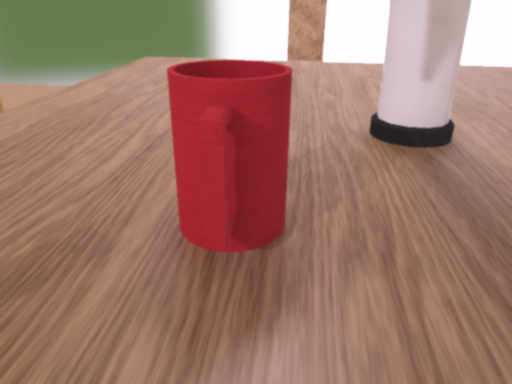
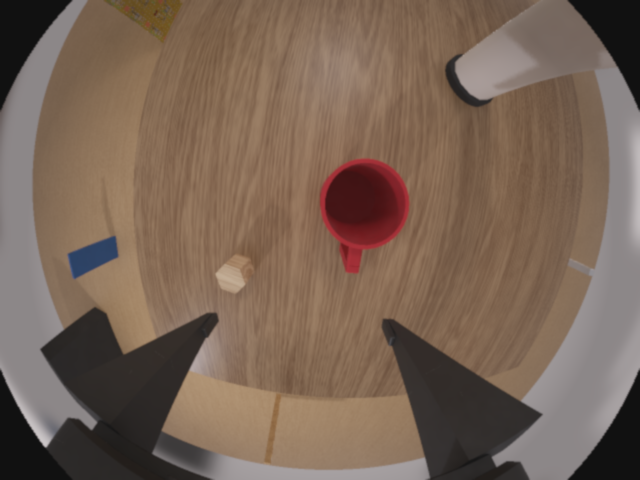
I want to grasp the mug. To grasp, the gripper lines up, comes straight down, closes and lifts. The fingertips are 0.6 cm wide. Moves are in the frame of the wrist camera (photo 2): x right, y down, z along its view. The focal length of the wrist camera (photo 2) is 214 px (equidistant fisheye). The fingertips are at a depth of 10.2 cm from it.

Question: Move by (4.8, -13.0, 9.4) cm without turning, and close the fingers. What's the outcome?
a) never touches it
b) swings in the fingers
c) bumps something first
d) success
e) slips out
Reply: a

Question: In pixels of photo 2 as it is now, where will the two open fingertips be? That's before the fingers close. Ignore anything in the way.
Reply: (312, 149) and (398, 154)

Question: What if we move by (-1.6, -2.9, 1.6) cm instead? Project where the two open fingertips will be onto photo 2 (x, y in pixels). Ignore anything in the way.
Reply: (204, 260) and (348, 264)

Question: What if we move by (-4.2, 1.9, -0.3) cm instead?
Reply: (164, 337) and (301, 359)

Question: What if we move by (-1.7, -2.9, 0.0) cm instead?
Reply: (188, 261) and (351, 267)

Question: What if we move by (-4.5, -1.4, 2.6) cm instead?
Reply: (178, 278) and (298, 287)

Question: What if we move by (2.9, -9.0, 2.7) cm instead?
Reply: (280, 163) and (411, 169)

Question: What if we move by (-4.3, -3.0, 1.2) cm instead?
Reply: (168, 258) and (299, 264)

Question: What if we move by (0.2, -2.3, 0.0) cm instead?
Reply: (217, 276) and (387, 280)
